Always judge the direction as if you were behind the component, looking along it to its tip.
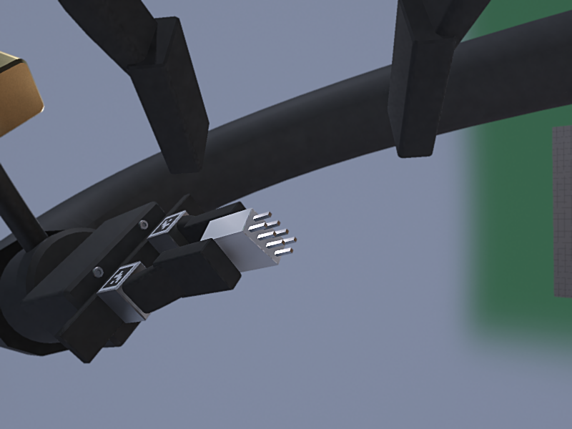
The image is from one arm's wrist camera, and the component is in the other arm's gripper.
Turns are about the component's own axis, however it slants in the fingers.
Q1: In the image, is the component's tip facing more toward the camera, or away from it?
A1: toward

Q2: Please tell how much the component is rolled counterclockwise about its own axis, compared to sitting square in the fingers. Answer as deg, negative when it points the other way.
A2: -11.4
